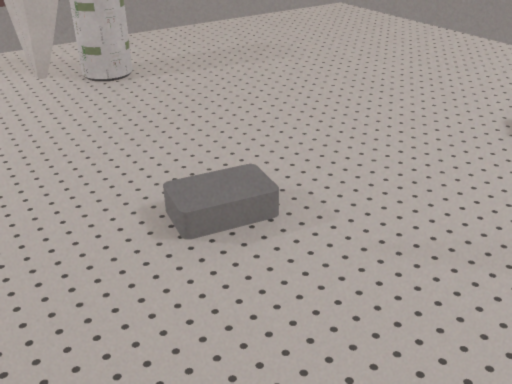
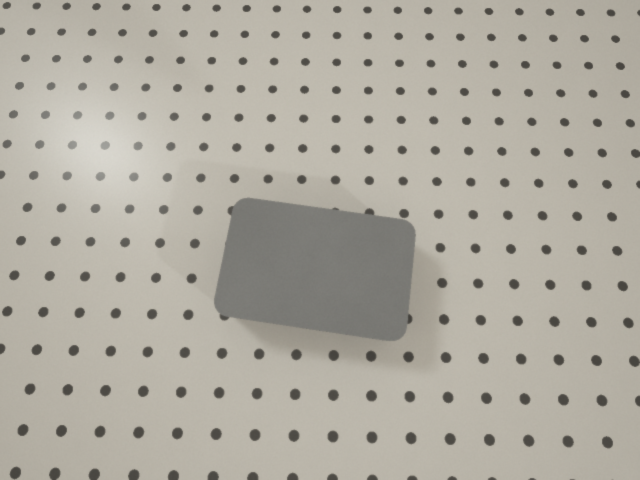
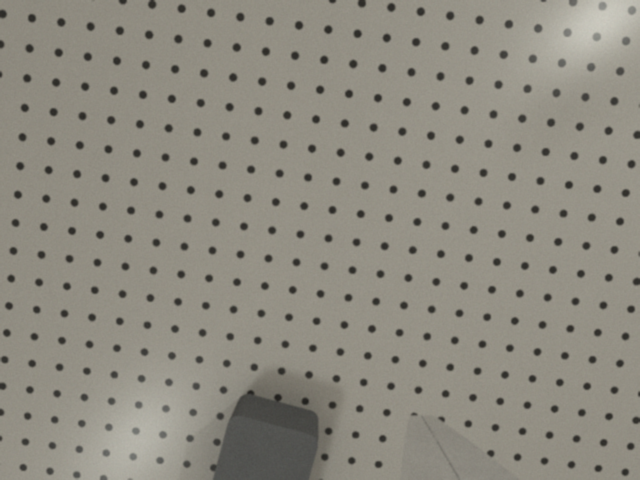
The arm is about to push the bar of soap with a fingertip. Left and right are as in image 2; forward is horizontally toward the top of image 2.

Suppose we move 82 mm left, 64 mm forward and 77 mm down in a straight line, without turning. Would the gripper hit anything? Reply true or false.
false
